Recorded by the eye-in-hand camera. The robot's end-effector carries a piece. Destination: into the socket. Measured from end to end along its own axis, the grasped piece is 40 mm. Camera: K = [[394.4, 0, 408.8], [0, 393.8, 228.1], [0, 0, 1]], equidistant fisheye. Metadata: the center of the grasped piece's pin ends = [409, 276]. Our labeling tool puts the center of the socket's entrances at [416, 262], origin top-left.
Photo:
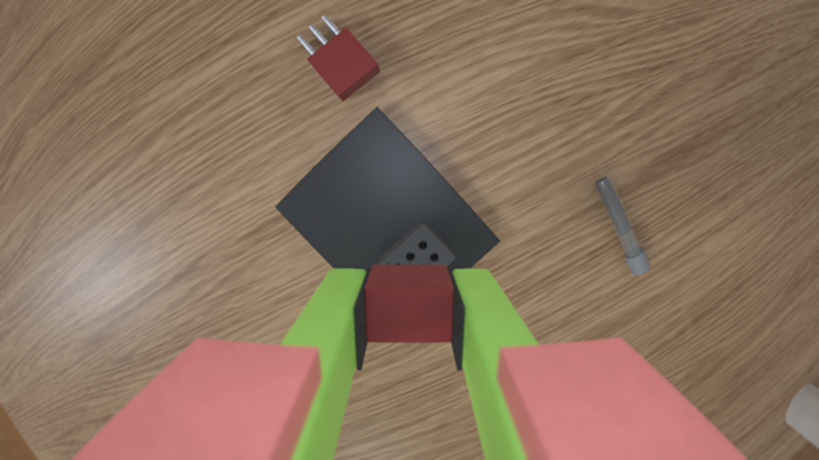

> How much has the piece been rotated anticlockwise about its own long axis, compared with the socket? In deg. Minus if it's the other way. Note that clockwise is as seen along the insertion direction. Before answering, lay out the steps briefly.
Across its leading end, its midline runs from [385, 275] to [433, 275]
Matched to the socket, that would run from [392, 291] to [426, 260]
So it's rolled about 43° clockwise
=> -43

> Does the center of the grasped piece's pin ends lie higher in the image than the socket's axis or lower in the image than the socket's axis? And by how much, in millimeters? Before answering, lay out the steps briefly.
Leading end at [409, 276], socket at [416, 262]
Gap along the axis ≈ 35.0 mm
Pushed straight in, it lands at [408, 254]
Its miss has a component of 7.9 px toward the top of the picture
Scale that way ≈ 2.06 px/mm
Offset = 7.9 / 2.06 = 3.8 mm
=> higher, 3.8 mm

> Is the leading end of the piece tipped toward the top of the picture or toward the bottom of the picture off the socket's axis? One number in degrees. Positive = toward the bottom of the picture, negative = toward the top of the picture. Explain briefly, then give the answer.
Leading end at [409, 276]
30 mm back along its center line: [409, 304]
If it were straight, that would be at [410, 303]
The difference has a component of 1.4 px toward the bottom of the picture
At about 3.01 px/mm, that's 1.4 / 3.01 = 0.5 mm
Its tail end leans asin(0.5 / 30) = 1° that way, so its leading end points toward the top of the picture
=> -1

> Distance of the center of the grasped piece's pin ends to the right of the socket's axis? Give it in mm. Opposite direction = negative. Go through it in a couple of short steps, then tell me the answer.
Leading end at [409, 276], socket at [416, 262]
Gap along the axis ≈ 35.0 mm
Pushed straight in, it lands at [408, 254]
Its miss has a component of 8.3 px to the left
Scale that way ≈ 2.13 px/mm
Offset = 8.3 / 2.13 = 3.9 mm
=> -3.9
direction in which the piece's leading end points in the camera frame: [0.00, -0.18, 0.98]
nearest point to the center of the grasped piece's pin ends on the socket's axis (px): [419, 285]
